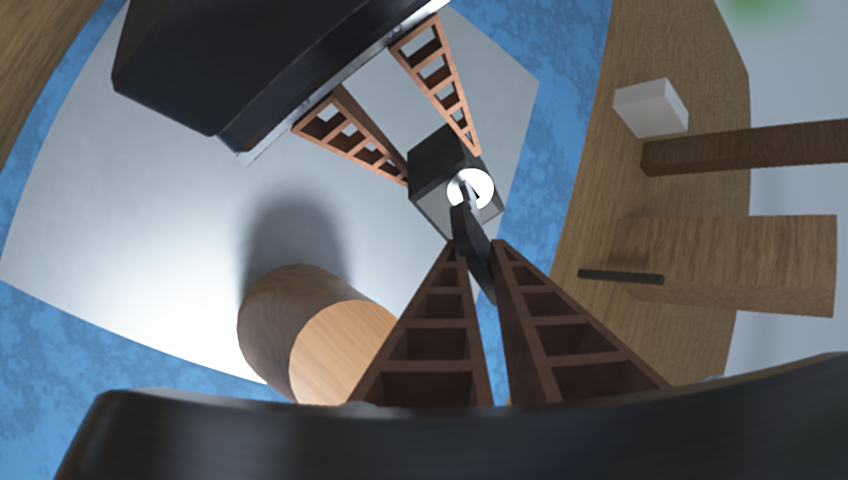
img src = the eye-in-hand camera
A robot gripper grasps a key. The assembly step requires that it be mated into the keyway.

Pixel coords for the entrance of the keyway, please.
(470, 190)

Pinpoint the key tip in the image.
(465, 184)

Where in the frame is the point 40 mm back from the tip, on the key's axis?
(480, 260)

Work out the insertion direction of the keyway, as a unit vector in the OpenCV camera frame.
[-0.07, -0.52, 0.85]

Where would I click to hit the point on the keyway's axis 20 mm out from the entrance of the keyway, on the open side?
(481, 222)

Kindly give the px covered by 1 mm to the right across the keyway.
3.3

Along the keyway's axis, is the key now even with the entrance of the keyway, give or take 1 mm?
yes

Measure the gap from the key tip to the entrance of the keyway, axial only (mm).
0.2 mm

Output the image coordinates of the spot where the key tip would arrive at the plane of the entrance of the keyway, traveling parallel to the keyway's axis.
(465, 183)

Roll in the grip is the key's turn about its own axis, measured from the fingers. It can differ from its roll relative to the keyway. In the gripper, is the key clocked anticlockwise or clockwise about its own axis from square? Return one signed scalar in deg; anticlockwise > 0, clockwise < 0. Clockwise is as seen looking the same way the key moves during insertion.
31

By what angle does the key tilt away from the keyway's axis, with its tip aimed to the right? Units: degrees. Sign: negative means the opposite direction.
3

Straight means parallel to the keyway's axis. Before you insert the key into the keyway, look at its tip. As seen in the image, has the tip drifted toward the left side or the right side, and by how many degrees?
The right side, 3 degrees

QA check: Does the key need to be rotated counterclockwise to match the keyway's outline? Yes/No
Yes

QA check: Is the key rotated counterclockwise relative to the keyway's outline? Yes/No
No

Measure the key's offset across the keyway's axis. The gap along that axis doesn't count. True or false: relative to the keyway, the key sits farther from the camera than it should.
False

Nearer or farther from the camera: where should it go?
farther
